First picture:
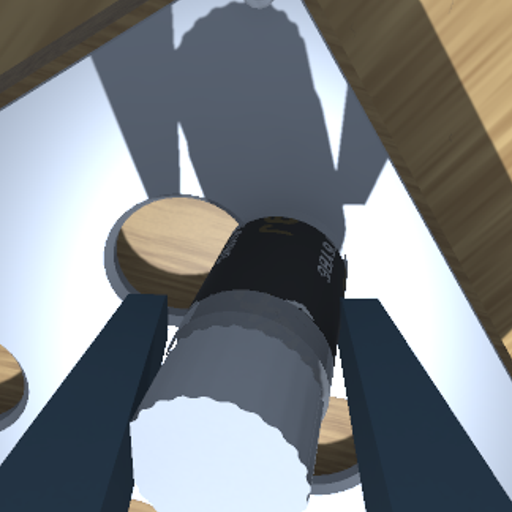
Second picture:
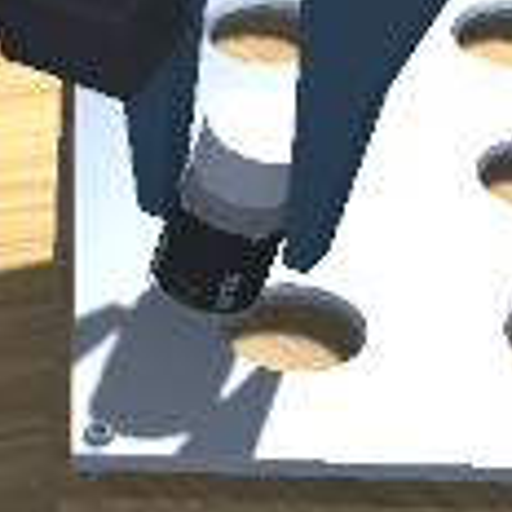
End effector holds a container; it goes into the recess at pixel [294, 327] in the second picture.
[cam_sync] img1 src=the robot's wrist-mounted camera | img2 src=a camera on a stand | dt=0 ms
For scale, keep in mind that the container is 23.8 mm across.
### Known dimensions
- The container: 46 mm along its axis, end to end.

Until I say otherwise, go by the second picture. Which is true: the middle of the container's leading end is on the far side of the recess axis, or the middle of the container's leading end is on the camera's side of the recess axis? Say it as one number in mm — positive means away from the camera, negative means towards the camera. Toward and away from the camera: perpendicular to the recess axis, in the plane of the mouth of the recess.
+6.7
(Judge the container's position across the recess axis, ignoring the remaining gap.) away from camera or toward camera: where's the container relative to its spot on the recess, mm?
away from camera, 6.7 mm
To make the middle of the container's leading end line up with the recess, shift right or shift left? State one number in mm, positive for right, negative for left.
+19.9
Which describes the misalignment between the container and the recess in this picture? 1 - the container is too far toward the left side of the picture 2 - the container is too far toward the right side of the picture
1
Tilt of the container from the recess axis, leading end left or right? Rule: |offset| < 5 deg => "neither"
Left
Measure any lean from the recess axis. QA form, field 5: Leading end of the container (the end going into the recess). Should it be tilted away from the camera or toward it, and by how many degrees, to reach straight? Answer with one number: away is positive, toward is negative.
-6°
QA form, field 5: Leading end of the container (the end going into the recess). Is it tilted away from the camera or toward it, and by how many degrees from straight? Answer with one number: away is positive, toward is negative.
6°
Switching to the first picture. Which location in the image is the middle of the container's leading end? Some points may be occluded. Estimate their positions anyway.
(287, 259)
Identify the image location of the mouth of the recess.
(181, 263)
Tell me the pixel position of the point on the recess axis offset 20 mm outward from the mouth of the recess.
(164, 331)
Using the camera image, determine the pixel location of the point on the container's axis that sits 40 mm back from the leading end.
(228, 429)
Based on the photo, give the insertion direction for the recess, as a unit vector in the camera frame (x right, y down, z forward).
[-0.03, -0.34, 0.94]
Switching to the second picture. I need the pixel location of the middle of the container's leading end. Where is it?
(200, 290)
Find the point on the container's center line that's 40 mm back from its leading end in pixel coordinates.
(254, 148)
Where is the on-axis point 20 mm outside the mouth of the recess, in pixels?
(303, 248)
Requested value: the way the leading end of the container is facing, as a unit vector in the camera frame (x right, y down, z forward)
[-0.15, 0.64, 0.75]
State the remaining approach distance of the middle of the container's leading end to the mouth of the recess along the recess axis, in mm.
2.4 mm
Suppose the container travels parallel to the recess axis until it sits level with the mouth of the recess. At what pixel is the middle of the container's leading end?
(200, 299)
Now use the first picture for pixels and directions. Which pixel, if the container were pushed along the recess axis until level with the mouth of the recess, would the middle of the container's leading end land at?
(287, 252)
